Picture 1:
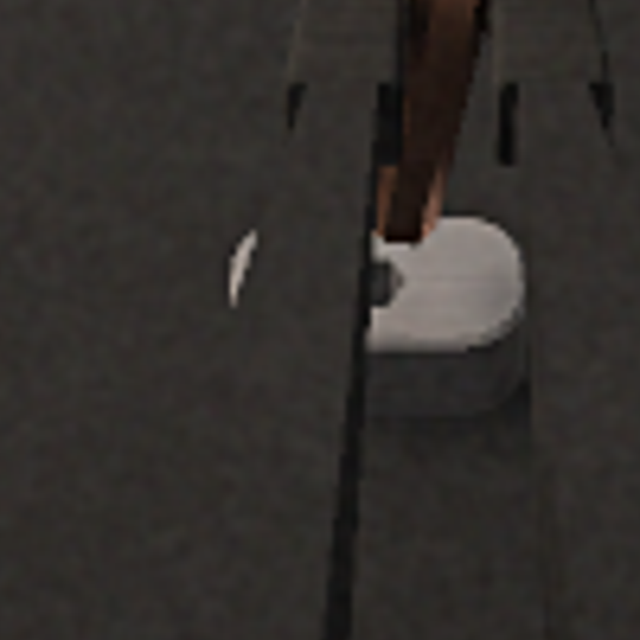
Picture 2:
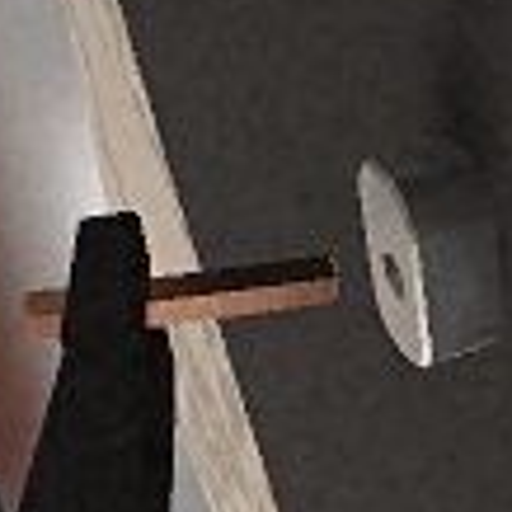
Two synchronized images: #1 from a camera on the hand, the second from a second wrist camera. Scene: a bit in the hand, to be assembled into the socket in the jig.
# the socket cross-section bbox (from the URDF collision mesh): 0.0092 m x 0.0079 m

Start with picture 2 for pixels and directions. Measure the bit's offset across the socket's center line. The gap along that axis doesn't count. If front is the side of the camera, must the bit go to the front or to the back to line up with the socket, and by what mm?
To the back, 2 mm.
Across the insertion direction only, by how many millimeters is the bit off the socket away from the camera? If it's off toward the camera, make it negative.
-2 mm
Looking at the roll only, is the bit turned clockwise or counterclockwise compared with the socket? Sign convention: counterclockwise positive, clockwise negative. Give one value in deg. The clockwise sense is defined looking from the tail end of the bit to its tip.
0
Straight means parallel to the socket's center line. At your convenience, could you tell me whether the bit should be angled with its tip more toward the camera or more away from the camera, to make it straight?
Toward
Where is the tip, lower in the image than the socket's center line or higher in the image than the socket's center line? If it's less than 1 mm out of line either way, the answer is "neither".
Higher
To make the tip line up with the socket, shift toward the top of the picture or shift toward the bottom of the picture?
Down
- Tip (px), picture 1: (399, 224)
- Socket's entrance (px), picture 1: (369, 281)
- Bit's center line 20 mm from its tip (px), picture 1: (428, 96)
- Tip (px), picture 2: (331, 277)
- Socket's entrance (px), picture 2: (394, 276)
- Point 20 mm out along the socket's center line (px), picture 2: (278, 315)
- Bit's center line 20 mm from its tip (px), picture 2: (208, 294)
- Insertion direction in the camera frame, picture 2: [0.94, -0.26, 0.22]
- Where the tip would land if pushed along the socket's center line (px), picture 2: (392, 257)
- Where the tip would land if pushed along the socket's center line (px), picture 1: (401, 283)
